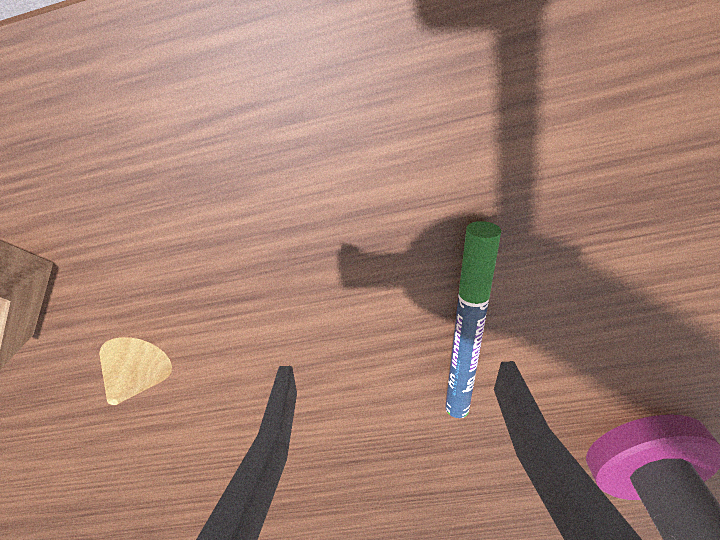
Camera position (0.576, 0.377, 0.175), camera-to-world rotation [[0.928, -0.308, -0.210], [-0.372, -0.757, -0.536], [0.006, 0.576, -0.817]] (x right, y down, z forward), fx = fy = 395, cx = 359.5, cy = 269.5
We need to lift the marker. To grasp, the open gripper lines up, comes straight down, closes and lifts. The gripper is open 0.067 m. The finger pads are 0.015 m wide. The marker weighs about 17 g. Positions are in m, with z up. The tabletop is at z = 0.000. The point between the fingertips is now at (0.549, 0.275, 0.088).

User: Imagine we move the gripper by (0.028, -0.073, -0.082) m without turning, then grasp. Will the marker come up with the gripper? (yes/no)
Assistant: yes

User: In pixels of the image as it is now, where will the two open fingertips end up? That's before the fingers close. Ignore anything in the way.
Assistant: (412, 331) and (527, 329)

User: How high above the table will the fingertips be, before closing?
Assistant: 0.006 m

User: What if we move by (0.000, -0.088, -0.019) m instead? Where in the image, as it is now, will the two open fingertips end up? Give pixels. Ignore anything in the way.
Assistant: (382, 458) and (519, 456)

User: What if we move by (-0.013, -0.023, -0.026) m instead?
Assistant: (300, 371) and (458, 368)

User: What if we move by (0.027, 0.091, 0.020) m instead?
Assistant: (162, 76) and (601, 64)

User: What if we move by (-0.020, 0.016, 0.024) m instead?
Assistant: (189, 434) and (437, 430)
